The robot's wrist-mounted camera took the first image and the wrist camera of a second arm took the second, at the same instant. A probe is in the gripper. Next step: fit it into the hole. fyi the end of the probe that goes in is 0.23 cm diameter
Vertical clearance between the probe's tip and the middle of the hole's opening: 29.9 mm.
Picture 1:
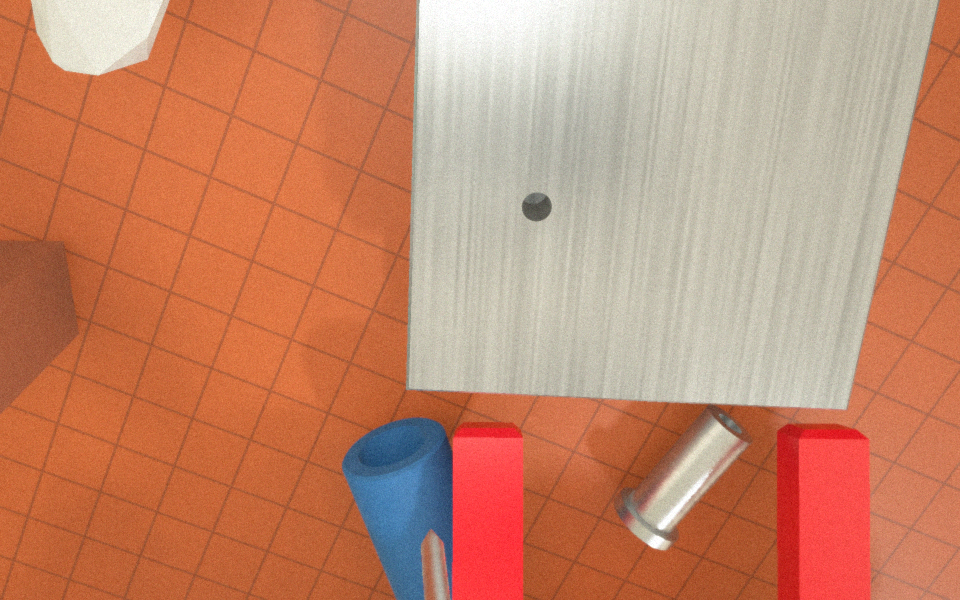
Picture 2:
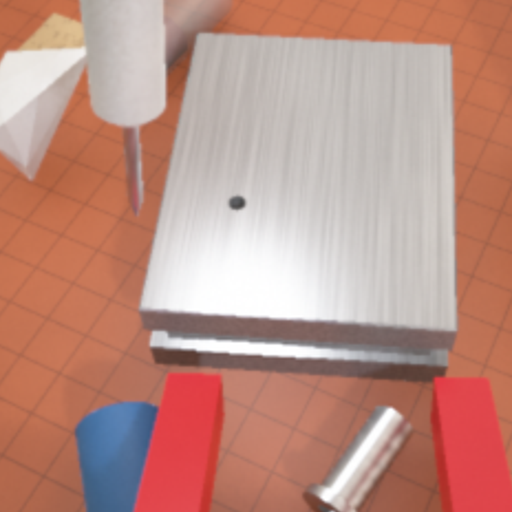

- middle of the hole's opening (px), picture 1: [536, 206]
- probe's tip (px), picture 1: [430, 530]
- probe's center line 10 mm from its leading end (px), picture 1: [435, 581]
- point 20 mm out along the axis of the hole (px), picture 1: [547, 261]
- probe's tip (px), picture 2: [136, 215]
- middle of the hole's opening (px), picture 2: [237, 202]
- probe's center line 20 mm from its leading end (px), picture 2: [129, 114]
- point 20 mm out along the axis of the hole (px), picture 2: [229, 135]
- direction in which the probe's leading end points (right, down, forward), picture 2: [-0.09, 0.67, 0.74]
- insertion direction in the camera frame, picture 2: [0.01, 0.56, 0.83]
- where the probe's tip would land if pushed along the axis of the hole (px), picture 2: [163, 312]
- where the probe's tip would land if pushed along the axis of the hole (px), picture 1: [441, 395]
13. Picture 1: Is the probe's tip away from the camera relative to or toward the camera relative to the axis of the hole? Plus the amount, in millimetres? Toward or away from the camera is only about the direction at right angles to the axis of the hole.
away, 25.5 mm
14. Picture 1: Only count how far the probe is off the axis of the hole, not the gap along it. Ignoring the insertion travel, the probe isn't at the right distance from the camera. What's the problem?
It's too far from the camera.
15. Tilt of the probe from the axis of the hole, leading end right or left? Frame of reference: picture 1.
left
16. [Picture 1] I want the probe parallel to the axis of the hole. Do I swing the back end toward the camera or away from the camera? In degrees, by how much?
away, 8 degrees
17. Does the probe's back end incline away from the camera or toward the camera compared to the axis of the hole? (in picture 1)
toward
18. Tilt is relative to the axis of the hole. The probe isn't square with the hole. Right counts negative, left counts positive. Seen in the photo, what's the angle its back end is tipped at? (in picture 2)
-7°
